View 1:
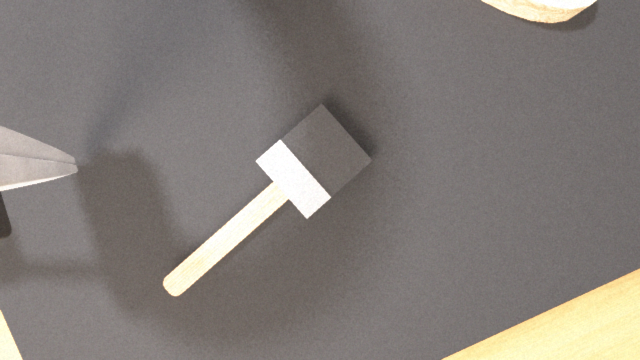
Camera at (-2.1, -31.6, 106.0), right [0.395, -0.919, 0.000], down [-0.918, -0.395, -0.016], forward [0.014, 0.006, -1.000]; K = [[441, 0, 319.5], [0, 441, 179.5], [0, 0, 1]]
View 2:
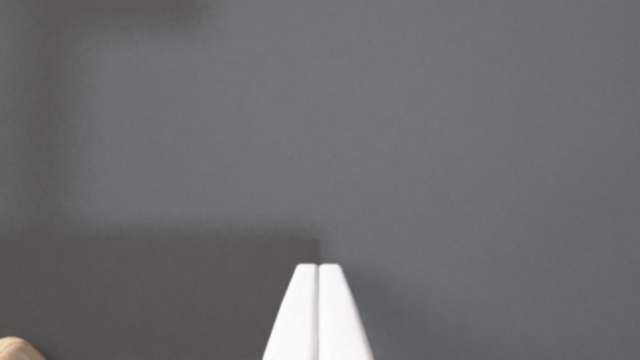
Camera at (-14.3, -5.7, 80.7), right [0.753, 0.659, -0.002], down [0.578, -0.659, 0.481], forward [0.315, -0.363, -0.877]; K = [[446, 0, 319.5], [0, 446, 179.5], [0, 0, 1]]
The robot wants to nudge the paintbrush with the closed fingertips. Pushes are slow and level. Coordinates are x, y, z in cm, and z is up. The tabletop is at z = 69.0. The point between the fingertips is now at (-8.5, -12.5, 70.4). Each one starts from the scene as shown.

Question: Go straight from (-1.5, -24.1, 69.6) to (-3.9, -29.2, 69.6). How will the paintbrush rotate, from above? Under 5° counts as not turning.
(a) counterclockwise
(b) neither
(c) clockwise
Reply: b

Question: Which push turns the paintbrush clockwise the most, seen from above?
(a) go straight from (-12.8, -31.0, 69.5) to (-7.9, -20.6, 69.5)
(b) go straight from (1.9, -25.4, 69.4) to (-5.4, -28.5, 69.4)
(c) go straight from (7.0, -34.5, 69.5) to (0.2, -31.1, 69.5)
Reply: (a)

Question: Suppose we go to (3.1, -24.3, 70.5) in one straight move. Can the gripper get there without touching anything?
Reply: Yes
